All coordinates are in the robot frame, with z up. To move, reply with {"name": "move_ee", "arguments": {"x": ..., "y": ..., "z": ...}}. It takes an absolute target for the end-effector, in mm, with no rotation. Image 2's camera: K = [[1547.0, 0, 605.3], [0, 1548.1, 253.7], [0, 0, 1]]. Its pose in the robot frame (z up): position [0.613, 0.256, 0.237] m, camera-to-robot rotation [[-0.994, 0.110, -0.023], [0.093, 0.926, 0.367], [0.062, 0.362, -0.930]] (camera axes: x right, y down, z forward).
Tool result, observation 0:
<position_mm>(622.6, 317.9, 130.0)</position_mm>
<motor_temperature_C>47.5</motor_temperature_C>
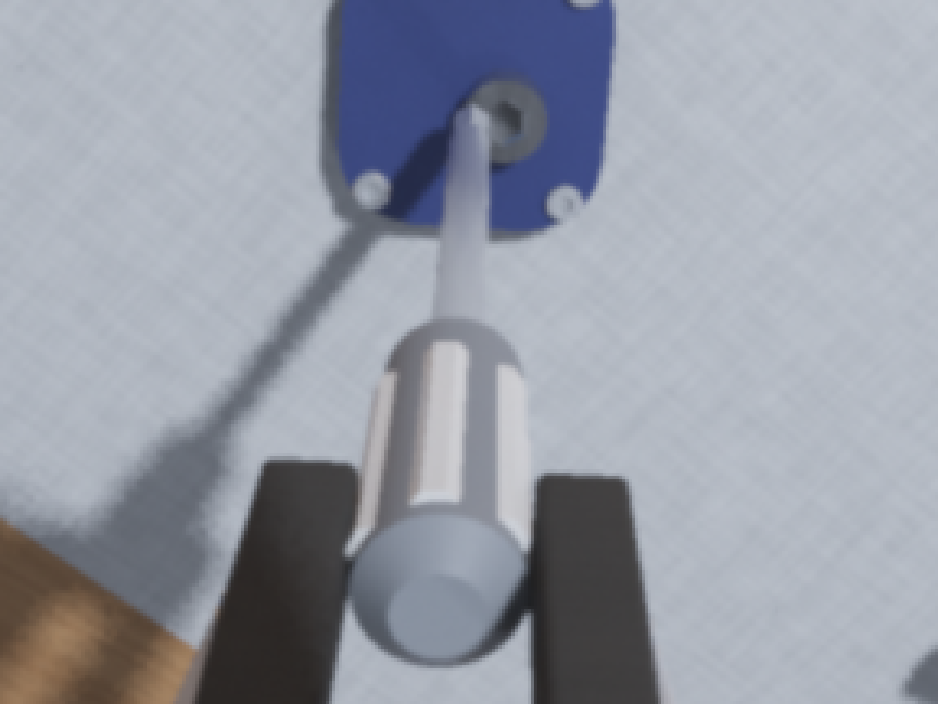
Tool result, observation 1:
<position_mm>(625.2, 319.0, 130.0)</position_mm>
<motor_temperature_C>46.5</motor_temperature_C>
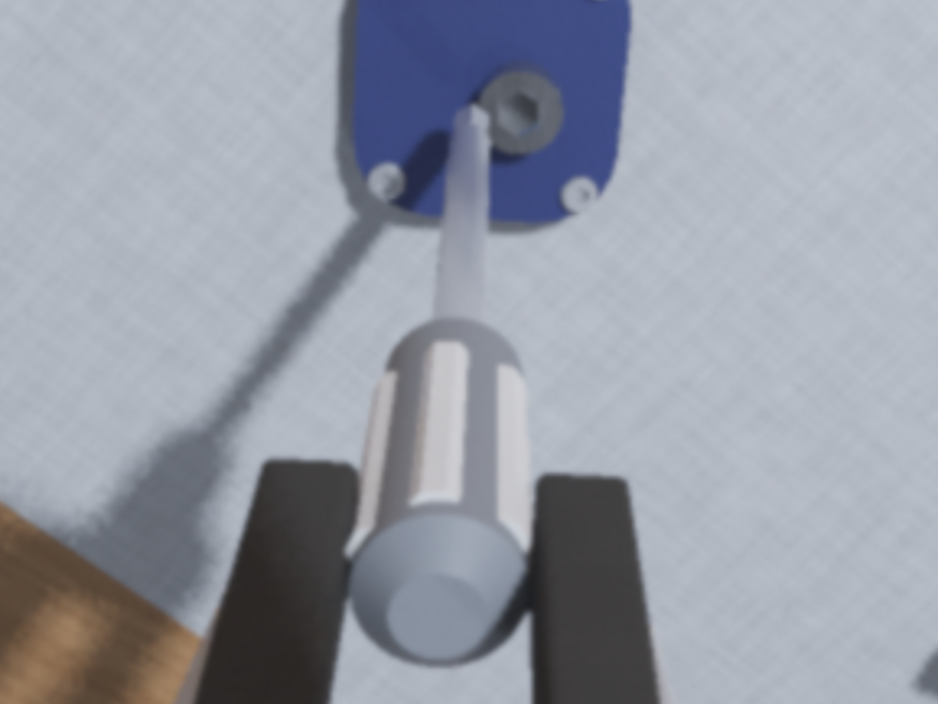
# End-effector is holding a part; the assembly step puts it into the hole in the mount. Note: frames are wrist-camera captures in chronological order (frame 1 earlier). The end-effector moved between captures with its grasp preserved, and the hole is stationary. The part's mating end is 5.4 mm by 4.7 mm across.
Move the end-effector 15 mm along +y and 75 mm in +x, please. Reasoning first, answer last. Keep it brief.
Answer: Now at (625.2, 319.0, 130.0)
Move by (75.0, 15.0, 0.0)
x: 625.2 + 75.0 = 700.2
y: 319.0 + 15.0 = 334.0
z: 130.0 + 0.0 = 130.0
So: {"name": "move_ee", "arguments": {"x": 700.2, "y": 334.0, "z": 130.0}}
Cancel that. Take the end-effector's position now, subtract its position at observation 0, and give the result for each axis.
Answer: (2.6, 1.1, 0.0)
